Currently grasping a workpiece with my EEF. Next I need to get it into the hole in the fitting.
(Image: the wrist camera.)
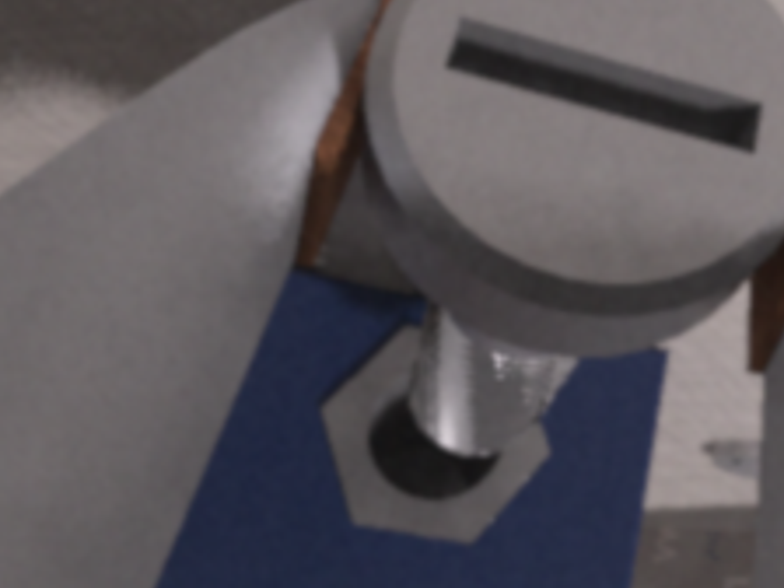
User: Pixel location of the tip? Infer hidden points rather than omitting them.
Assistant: [478, 390]
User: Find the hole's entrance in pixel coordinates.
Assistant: [438, 431]
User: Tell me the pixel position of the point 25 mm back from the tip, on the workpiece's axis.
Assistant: [499, 340]
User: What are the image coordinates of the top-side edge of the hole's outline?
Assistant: [446, 365]
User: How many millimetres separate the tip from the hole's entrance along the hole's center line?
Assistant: Hard to tell from nearly end-on: roughly 8 to 30 mm. A side view would help.
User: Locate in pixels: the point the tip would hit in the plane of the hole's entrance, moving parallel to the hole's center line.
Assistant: [467, 416]
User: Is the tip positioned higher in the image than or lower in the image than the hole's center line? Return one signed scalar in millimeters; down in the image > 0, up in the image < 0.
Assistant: -3
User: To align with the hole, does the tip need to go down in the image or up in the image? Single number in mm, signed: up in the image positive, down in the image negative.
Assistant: -3
